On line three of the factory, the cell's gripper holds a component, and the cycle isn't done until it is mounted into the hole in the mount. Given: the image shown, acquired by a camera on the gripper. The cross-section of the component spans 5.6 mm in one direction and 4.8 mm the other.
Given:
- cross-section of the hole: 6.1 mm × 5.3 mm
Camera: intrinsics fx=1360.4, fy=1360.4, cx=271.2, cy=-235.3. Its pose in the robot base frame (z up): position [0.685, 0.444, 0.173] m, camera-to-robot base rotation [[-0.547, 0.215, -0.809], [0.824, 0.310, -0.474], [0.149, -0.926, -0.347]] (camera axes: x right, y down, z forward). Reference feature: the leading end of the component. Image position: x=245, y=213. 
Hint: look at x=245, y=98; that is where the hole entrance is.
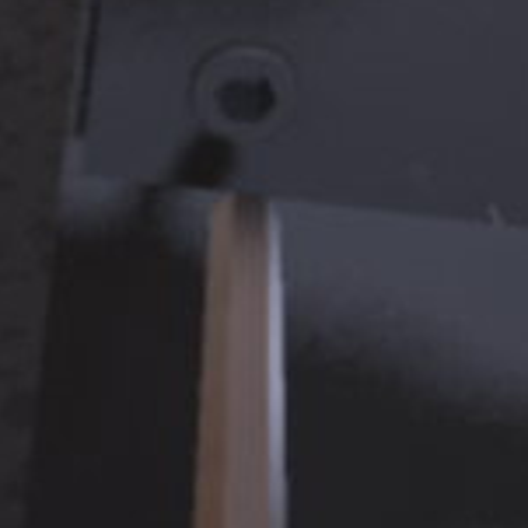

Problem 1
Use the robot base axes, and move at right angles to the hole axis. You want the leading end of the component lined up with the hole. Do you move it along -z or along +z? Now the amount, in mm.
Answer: -z, 1.2 mm
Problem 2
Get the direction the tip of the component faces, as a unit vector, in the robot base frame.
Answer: [-0.83, -0.56, 0.01]
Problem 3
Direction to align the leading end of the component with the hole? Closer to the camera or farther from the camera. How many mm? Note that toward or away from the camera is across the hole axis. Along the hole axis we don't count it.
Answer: farther, 1.2 mm
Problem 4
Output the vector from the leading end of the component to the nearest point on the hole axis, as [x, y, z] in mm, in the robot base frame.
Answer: [0.0, 0.0, -1.2]
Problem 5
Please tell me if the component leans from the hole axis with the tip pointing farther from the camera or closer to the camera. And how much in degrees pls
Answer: 0°
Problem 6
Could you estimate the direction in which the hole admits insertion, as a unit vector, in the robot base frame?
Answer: [-0.83, -0.56, 0.00]
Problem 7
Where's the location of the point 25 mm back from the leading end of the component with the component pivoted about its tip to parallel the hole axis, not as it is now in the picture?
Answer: x=240, y=476
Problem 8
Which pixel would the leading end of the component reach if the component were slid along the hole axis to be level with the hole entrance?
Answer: x=247, y=87
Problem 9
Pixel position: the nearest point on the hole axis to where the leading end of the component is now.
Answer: x=243, y=225
